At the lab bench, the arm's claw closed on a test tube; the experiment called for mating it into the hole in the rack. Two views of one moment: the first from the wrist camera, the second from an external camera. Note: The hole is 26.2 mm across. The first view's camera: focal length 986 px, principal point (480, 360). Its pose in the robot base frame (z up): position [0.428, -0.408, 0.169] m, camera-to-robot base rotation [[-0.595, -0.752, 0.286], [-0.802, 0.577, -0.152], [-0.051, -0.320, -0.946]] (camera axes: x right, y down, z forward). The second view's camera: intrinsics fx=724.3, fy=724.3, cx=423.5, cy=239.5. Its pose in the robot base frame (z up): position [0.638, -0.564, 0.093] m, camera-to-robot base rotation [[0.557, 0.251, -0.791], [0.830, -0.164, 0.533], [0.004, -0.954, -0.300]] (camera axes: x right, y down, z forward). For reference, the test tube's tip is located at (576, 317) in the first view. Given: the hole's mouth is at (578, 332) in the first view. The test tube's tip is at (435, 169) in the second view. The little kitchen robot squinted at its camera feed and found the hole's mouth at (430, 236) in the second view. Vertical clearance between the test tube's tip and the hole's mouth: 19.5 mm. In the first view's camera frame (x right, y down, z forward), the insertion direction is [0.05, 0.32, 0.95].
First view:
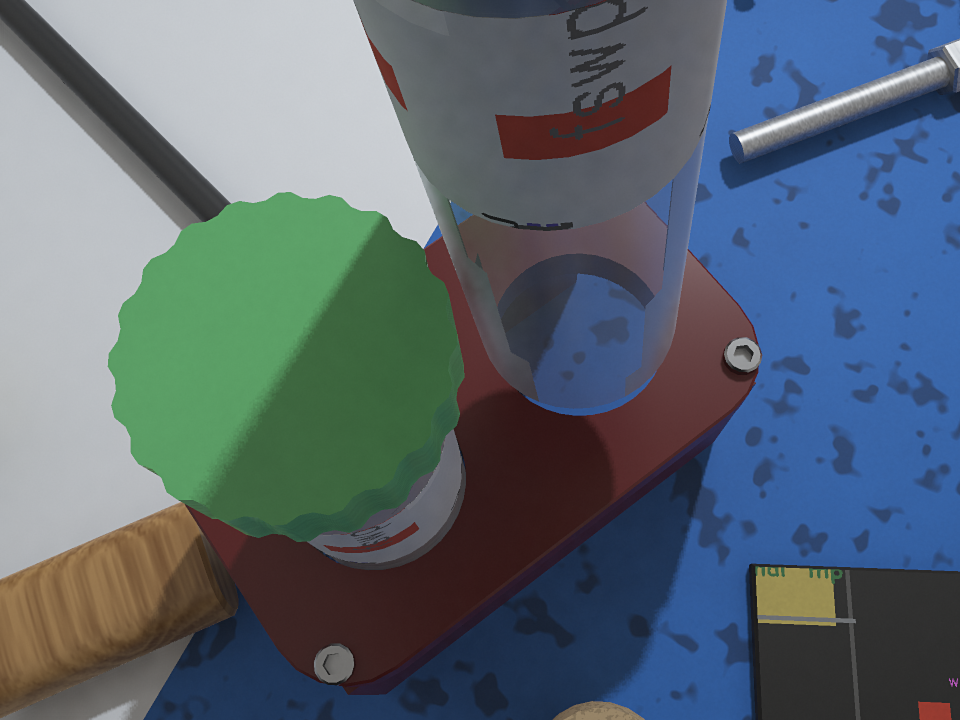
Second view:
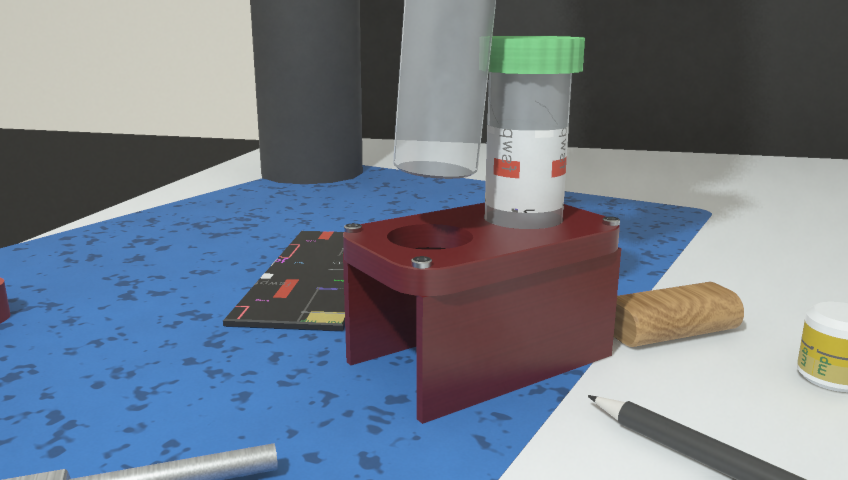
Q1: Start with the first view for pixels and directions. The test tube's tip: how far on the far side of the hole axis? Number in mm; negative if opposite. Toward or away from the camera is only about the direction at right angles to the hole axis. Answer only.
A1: -5

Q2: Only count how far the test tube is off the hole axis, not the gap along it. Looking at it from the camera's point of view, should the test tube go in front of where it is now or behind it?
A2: behind

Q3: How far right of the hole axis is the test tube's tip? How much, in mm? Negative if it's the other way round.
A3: 0
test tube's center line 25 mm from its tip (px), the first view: (567, 232)
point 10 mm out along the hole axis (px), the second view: (430, 204)
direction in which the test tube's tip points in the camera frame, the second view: [-0.08, 0.95, 0.31]
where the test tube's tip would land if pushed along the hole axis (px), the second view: (434, 231)
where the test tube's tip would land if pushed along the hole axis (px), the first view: (571, 364)
